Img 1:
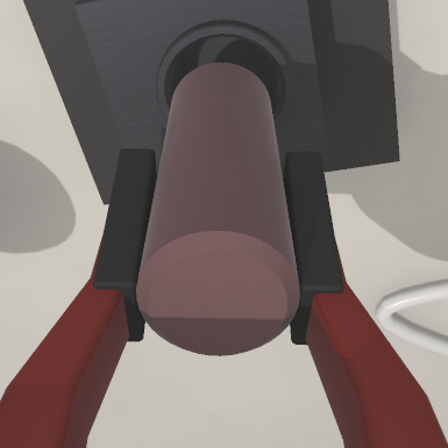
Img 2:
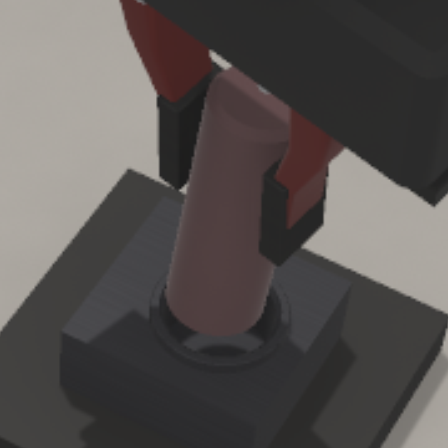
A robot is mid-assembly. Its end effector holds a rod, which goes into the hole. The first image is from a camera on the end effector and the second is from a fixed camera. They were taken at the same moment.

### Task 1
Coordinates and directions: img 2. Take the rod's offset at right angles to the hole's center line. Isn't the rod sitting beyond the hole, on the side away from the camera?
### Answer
No

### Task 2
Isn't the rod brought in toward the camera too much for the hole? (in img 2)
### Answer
Yes

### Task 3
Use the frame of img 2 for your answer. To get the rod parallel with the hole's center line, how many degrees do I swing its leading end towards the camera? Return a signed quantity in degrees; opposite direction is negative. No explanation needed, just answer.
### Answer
-1

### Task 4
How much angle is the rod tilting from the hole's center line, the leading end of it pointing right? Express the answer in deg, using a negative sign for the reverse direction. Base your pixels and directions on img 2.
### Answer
-4
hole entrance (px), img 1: [224, 91]
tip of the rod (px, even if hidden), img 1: [221, 106]
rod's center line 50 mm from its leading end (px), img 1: [219, 220]
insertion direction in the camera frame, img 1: [0.05, -0.54, 0.84]
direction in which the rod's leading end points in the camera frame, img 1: [0.01, -0.49, 0.87]
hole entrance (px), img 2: [220, 308]
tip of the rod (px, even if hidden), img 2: [213, 302]
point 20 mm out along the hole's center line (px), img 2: [227, 257]
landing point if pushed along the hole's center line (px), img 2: [212, 311]
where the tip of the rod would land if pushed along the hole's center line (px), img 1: [221, 99]
